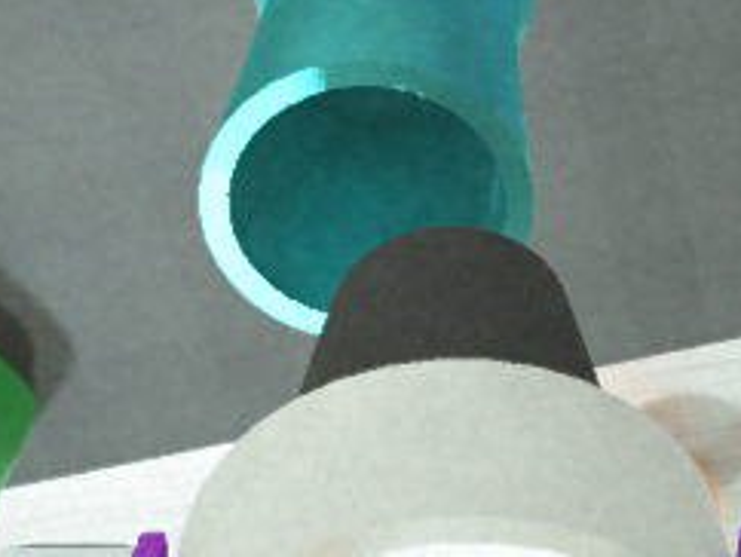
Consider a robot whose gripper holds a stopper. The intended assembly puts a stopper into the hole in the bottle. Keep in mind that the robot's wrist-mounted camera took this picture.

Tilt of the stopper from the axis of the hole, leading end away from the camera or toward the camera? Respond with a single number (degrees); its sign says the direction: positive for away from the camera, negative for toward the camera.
-0.3
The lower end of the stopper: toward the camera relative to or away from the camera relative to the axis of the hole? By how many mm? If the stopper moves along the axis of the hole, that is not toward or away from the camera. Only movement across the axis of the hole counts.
away, 4.8 mm
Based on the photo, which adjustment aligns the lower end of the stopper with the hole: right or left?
left
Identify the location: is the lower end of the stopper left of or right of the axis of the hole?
right
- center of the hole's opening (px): x=367, y=207
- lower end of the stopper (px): x=449, y=327
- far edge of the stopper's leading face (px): x=441, y=421
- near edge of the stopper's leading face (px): x=457, y=226
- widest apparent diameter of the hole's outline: 279 px
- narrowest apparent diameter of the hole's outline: 233 px
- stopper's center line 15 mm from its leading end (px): x=451, y=457
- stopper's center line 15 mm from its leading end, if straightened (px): x=448, y=456
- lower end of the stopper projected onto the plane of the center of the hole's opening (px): x=450, y=248
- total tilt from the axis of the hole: 1.1 degrees
